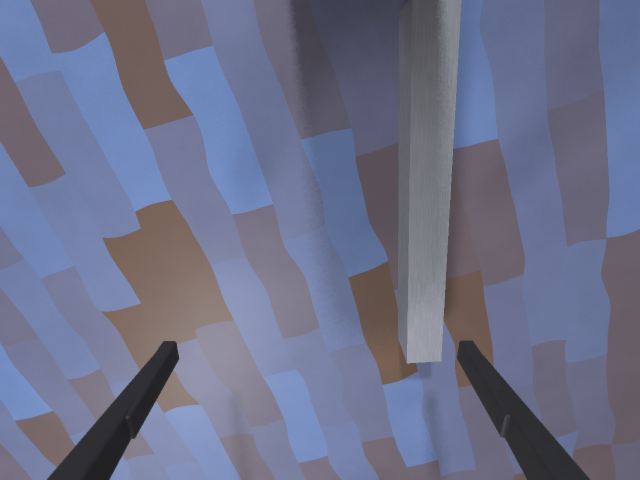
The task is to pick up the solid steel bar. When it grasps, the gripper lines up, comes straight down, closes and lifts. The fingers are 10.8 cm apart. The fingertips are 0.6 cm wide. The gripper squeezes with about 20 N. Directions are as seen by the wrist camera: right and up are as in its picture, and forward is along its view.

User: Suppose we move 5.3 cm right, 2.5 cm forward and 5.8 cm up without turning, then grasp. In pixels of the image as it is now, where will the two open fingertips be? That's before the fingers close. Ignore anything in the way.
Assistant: [315, 205] and [551, 205]

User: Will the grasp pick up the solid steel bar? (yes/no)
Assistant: yes

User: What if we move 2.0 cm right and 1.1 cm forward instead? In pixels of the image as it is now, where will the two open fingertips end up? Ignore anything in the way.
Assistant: [235, 342] and [494, 341]

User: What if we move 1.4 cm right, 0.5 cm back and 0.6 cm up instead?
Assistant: [209, 339] and [499, 338]
